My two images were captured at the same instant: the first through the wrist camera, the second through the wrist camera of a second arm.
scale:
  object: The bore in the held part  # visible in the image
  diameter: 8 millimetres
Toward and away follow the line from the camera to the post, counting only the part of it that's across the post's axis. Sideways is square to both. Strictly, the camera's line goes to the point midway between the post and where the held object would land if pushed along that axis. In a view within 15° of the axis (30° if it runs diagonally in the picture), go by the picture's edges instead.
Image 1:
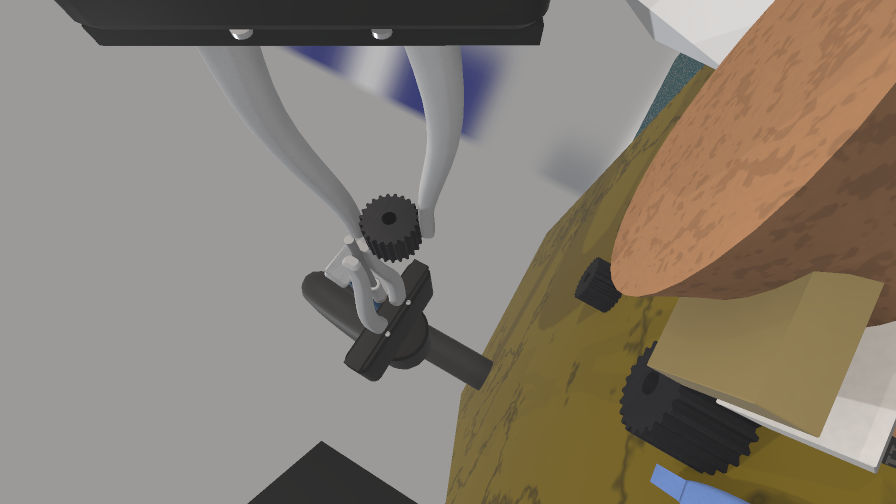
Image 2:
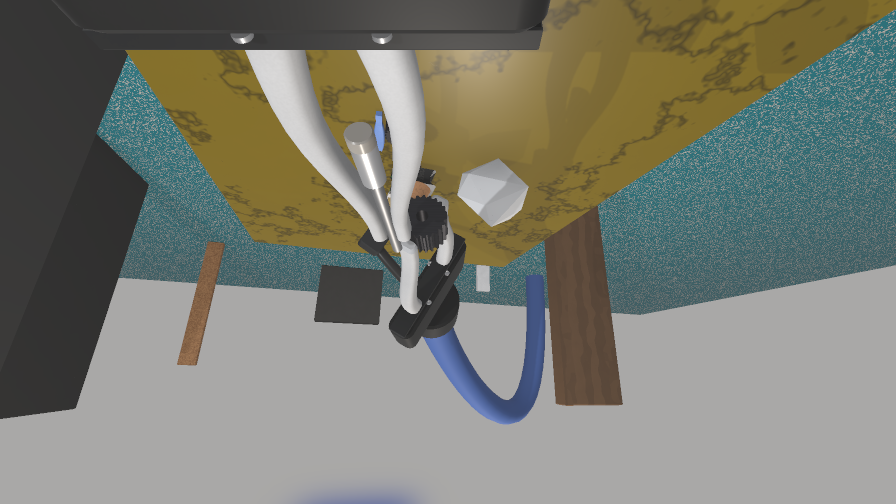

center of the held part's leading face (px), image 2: x=422, y=215
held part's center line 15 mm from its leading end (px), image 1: x=390, y=224
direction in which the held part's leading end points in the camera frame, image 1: [0.00, 0.45, 0.89]
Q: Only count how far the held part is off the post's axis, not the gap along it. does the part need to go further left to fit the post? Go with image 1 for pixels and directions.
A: yes
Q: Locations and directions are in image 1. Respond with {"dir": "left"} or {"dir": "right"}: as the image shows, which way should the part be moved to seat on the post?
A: {"dir": "left"}
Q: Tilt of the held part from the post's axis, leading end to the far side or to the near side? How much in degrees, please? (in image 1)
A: 0°
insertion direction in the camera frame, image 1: [0.00, 0.45, 0.89]
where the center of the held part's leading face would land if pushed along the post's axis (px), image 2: x=422, y=215
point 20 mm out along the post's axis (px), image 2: x=402, y=261
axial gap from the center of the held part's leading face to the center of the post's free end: 0 mm
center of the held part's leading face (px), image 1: x=395, y=237
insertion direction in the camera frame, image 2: [0.00, -0.42, -0.91]
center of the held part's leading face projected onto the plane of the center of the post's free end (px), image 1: x=395, y=238
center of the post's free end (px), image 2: x=397, y=248
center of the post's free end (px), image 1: x=349, y=239
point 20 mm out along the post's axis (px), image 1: x=338, y=221
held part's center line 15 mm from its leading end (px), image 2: x=424, y=227
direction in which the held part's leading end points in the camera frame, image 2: [0.00, -0.42, -0.91]
